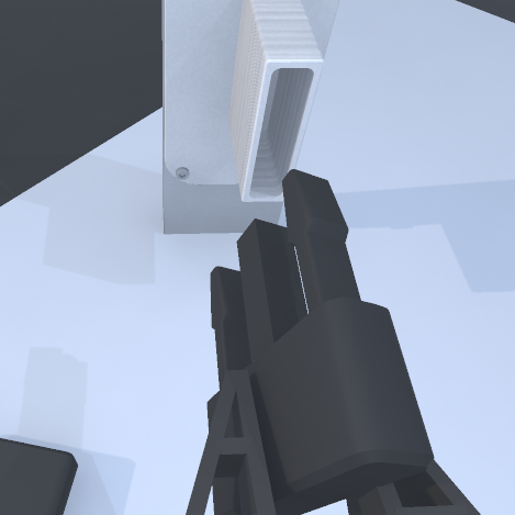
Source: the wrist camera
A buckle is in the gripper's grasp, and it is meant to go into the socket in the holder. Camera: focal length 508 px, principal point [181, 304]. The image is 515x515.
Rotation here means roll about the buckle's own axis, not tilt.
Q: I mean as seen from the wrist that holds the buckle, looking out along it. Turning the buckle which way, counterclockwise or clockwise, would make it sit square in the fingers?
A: counterclockwise
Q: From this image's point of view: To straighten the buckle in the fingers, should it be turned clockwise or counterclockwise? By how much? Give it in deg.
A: counterclockwise, 22 degrees
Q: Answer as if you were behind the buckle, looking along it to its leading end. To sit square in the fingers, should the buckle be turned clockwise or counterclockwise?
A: counterclockwise
